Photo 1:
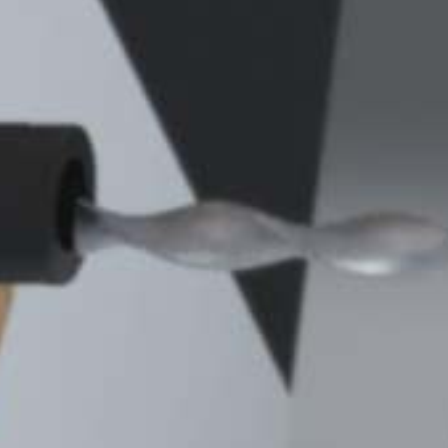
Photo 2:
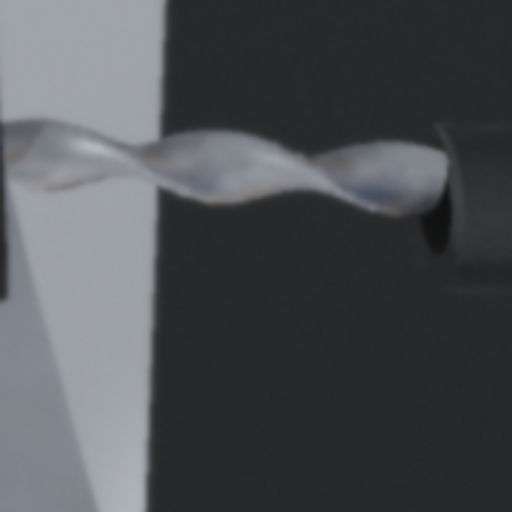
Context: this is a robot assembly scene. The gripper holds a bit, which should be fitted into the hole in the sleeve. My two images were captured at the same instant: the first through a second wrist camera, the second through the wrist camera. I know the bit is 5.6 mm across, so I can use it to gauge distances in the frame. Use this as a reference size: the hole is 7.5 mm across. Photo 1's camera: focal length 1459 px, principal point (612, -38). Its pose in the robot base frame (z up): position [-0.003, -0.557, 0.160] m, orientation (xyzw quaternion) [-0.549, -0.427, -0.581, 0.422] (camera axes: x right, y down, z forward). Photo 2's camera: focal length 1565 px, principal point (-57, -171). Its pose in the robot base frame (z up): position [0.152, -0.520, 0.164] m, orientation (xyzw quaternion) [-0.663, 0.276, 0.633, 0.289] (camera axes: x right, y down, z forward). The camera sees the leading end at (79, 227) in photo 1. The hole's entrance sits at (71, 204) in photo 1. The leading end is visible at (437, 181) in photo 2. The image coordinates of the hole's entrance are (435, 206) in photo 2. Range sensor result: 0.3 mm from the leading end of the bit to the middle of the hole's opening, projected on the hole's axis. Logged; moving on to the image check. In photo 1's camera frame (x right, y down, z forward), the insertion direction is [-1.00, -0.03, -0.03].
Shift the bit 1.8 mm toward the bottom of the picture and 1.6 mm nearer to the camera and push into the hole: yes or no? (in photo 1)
No. That move goes the wrong way. Tilt the bit's rear end 2° toward the top of the picture, pivoting on its leading end. Move the bit 1.8 mm toward the top of the picture and 1.6 mm nearer to the camera. Then push it straight in.
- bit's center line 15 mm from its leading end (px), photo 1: (268, 239)
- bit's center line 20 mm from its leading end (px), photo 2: (182, 164)
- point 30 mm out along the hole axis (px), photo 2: (52, 195)
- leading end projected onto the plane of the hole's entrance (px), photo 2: (441, 181)
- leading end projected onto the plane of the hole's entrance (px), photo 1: (76, 227)
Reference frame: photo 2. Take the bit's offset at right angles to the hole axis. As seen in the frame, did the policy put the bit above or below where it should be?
Above
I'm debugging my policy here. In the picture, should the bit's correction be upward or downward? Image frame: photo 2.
Downward
